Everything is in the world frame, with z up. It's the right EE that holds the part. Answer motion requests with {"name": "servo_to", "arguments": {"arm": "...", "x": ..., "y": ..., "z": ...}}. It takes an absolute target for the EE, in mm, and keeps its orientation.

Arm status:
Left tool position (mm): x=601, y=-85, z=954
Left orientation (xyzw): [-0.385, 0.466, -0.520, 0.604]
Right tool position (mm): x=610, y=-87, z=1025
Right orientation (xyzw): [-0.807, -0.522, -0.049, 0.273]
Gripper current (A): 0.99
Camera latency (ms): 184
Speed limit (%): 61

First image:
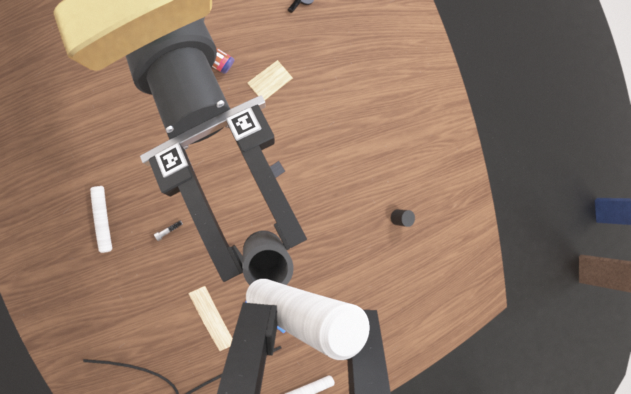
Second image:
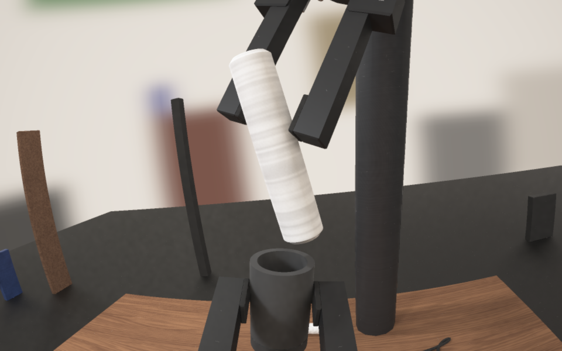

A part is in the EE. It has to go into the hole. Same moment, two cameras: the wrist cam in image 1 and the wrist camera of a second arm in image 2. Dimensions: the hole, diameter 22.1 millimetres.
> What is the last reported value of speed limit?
61%
